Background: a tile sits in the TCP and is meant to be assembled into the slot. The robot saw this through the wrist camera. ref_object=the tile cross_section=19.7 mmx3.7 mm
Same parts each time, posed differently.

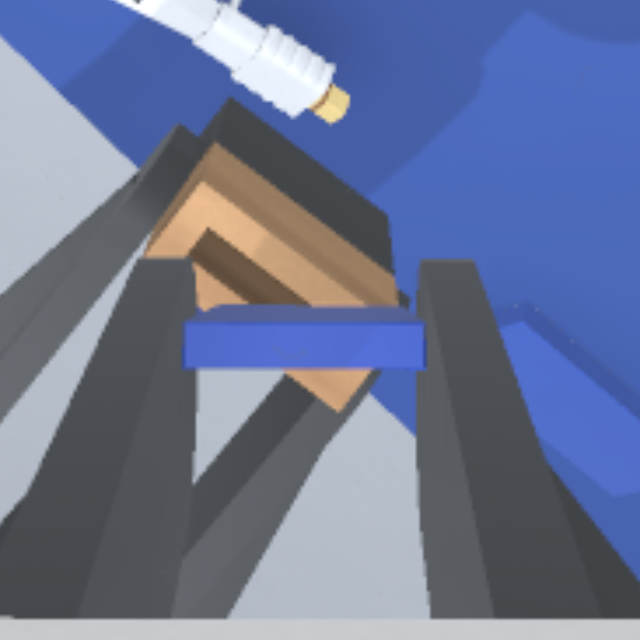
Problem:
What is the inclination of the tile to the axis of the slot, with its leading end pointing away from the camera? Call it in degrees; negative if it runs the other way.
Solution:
15.8

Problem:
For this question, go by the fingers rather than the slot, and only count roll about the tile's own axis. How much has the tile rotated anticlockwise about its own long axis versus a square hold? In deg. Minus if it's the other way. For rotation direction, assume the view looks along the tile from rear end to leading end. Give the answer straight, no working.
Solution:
0.0
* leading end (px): (310, 322)
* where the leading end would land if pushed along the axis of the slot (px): (310, 316)

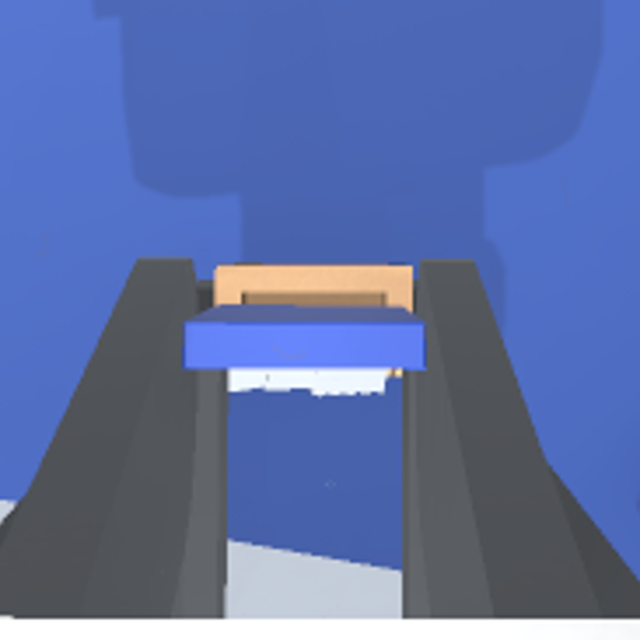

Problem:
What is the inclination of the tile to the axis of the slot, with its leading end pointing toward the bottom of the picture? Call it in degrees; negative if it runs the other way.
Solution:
0.0

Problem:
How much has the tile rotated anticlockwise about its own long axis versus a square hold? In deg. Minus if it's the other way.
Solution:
0.0
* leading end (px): (310, 322)
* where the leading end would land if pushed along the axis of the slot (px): (314, 307)

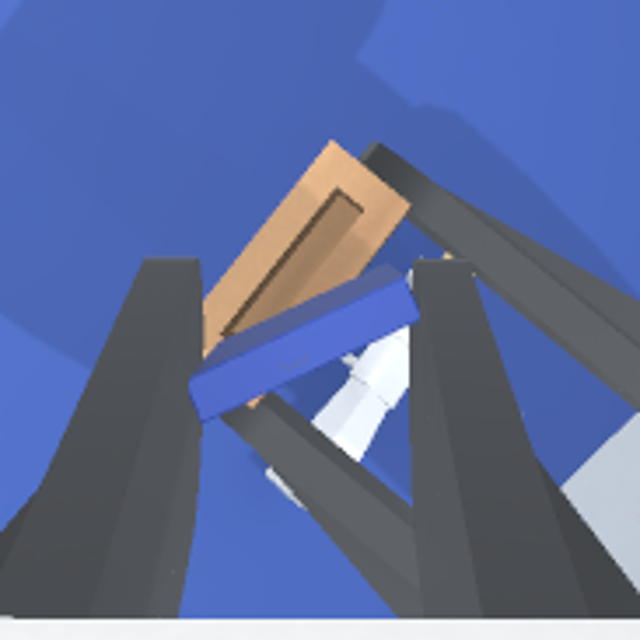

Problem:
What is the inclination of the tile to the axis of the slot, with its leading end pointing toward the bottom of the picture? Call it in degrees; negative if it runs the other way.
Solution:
-2.1

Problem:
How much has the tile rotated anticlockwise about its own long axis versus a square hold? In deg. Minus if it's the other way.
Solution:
24.7
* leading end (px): (310, 317)
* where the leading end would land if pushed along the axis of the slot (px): (310, 317)

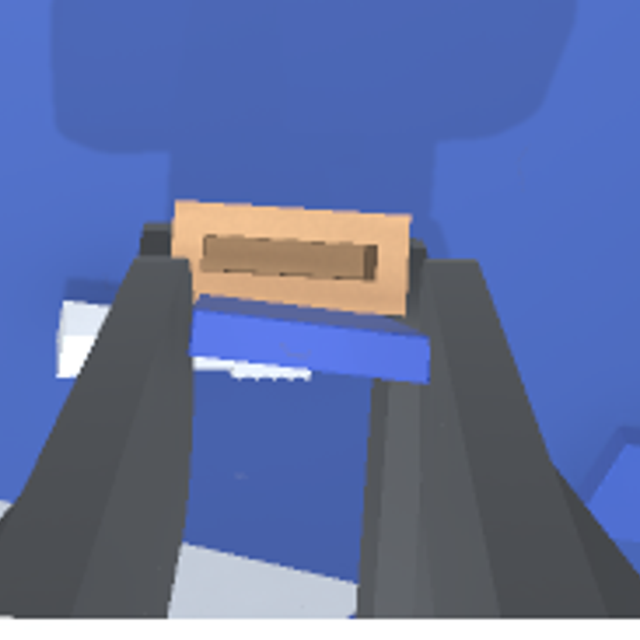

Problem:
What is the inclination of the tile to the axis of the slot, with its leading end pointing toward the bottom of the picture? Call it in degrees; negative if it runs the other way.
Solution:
0.0

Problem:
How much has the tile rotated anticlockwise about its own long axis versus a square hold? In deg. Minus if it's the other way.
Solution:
-6.5
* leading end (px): (288, 322)
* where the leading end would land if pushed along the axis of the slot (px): (285, 317)

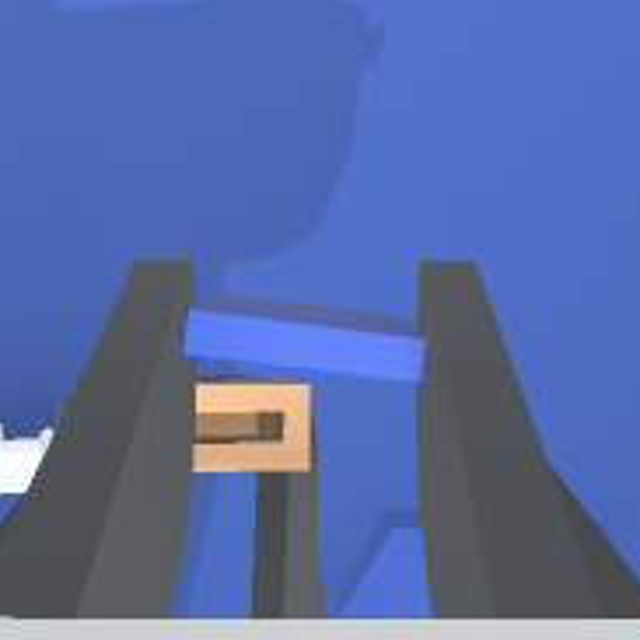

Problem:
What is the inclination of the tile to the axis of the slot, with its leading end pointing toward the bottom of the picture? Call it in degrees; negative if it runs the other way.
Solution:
-2.3

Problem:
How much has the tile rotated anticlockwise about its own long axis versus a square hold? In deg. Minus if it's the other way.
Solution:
-6.6
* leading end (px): (310, 322)
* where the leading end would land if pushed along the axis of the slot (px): (218, 324)

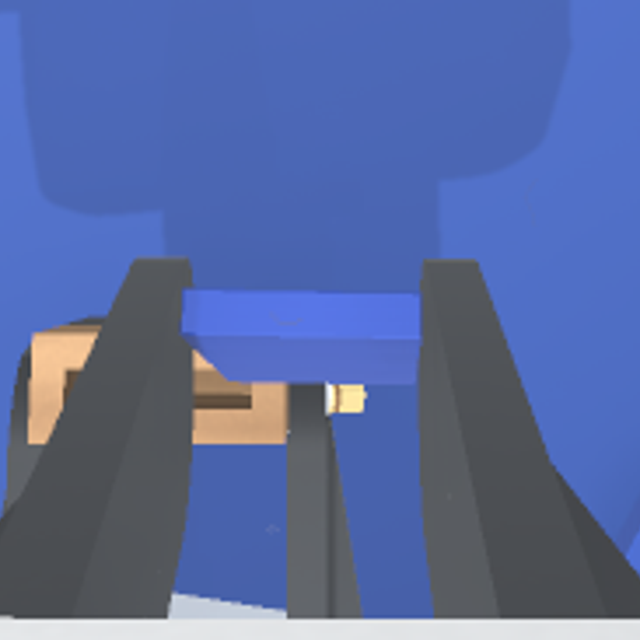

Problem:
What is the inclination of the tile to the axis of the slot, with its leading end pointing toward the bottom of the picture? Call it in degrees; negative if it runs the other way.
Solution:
8.7

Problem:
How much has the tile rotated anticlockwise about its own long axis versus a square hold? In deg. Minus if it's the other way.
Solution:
-1.0
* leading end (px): (322, 365)
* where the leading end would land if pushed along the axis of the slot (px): (322, 365)

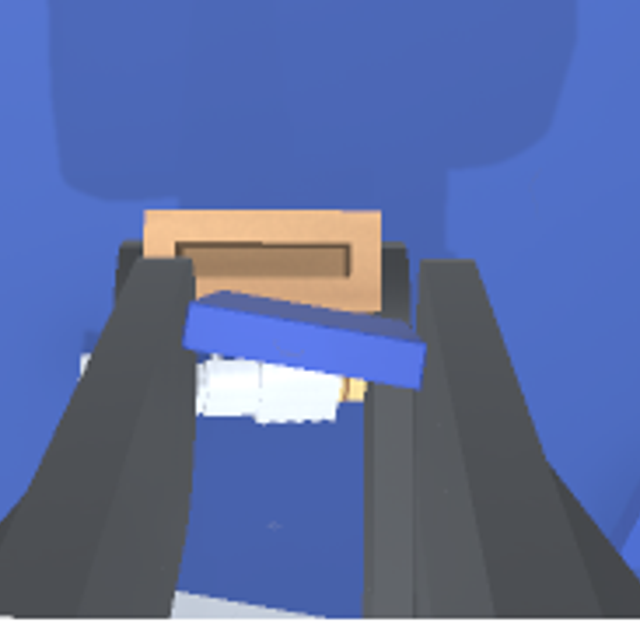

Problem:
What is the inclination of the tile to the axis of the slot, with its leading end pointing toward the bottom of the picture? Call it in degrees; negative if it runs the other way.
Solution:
-2.1

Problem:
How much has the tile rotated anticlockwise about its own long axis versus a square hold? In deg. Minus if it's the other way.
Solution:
-9.3
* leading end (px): (309, 322)
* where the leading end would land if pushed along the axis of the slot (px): (307, 322)

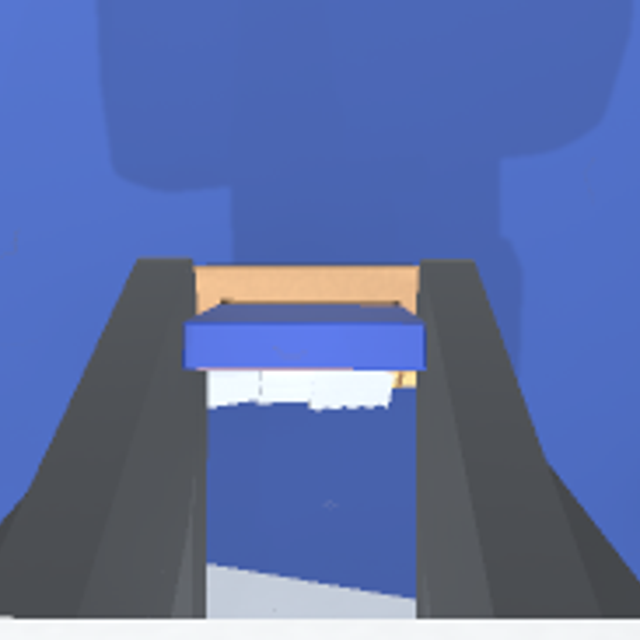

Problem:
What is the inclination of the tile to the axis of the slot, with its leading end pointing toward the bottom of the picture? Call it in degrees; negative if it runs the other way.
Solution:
-0.1

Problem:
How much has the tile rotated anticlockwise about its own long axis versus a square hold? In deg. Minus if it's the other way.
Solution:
0.0
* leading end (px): (309, 322)
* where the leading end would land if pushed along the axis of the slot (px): (310, 320)
